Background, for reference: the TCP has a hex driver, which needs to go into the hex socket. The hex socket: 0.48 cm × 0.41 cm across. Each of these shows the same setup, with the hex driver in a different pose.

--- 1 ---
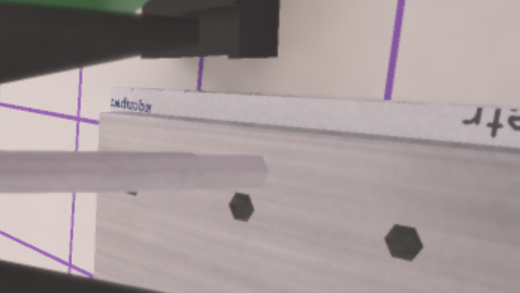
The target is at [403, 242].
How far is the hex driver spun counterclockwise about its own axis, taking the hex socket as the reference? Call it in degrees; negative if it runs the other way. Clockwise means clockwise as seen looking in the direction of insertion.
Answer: 8
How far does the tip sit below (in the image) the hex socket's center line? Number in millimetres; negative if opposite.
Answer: -10.4
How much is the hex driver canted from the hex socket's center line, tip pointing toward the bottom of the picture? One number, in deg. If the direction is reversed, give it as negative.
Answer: 4
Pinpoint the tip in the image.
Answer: [255, 171]

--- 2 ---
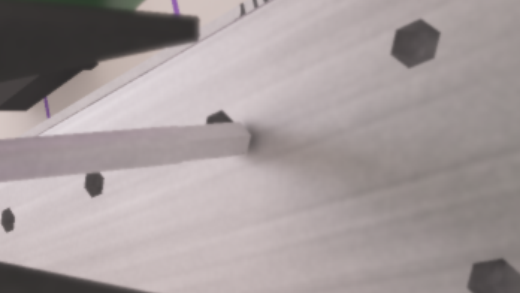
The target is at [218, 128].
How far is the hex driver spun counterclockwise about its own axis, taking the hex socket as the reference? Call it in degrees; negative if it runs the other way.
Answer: -7
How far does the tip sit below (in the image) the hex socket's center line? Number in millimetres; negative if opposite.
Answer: 1.3
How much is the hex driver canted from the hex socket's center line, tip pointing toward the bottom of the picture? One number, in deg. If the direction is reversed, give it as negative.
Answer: -3
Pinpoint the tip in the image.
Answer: [236, 139]

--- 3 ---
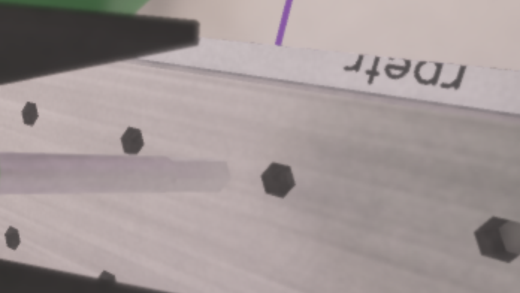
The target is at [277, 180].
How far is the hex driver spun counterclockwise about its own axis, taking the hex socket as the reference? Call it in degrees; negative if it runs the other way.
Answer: 2
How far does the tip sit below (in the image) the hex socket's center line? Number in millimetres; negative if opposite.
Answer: -1.1
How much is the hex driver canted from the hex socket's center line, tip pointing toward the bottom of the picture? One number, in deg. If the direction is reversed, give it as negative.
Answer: 2
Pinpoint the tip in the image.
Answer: [217, 174]

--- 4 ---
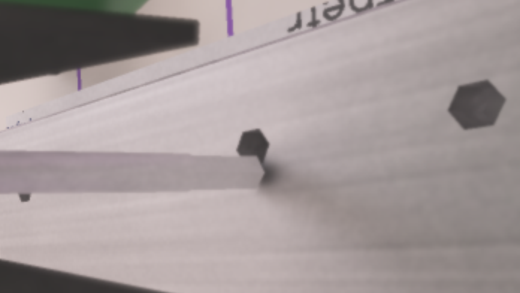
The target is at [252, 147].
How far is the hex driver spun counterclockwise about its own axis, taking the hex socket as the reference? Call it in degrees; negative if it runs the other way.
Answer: -7
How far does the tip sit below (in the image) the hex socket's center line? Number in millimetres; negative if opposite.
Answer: 3.0
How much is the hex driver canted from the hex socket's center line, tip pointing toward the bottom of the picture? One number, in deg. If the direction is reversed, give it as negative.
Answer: 0
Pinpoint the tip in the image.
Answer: [250, 172]

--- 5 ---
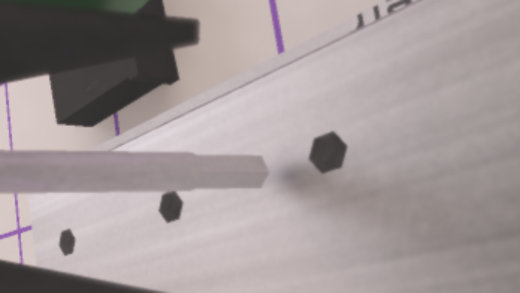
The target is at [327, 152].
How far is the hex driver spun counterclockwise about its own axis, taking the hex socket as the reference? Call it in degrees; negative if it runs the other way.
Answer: -17
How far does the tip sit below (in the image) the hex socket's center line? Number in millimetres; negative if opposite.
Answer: 2.7
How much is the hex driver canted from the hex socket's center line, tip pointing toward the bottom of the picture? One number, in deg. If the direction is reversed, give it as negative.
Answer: -3
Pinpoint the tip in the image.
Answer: [255, 171]

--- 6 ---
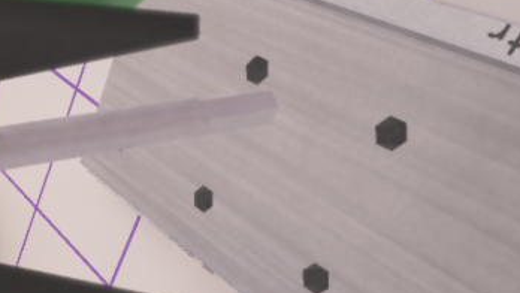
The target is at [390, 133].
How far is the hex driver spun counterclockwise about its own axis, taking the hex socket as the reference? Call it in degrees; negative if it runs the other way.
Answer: 18
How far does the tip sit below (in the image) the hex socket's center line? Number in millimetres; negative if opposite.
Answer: -2.8
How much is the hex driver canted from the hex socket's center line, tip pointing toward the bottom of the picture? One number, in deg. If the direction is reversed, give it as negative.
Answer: -9
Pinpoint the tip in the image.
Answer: [264, 105]
